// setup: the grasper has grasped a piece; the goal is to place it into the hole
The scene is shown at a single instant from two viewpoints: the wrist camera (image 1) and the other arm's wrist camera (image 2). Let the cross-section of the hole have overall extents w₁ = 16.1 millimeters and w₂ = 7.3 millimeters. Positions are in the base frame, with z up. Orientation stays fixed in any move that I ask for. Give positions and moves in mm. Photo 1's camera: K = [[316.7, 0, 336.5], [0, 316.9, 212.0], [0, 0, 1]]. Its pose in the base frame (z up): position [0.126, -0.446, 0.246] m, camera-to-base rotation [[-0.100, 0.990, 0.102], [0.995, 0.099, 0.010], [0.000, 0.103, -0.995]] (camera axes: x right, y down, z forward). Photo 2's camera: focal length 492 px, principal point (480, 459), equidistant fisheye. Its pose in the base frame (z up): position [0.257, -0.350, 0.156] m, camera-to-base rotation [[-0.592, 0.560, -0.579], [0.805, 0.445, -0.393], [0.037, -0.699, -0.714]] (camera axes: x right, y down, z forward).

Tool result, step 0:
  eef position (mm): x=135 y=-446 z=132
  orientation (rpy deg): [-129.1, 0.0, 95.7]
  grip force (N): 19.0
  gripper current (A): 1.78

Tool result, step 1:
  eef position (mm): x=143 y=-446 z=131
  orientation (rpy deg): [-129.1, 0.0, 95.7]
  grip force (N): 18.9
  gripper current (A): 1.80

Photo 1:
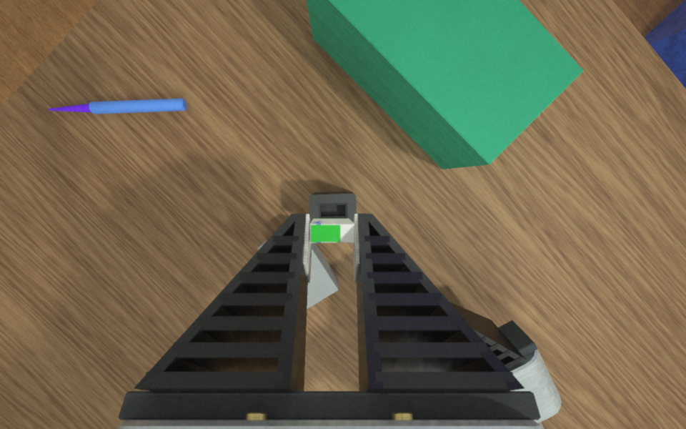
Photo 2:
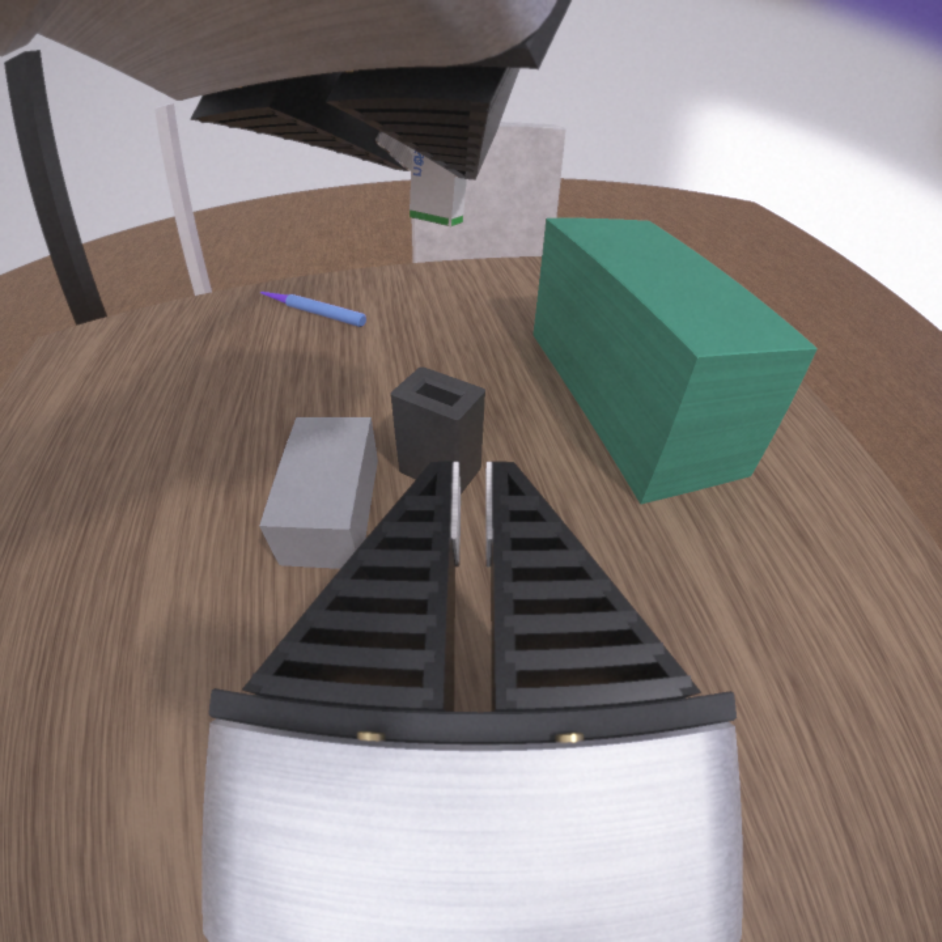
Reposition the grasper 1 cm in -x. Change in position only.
x=-10 y=0 z=0

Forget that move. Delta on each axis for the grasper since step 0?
x=8 y=0 z=-1

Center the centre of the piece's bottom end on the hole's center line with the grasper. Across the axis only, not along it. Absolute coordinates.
x=143 y=-446 z=131
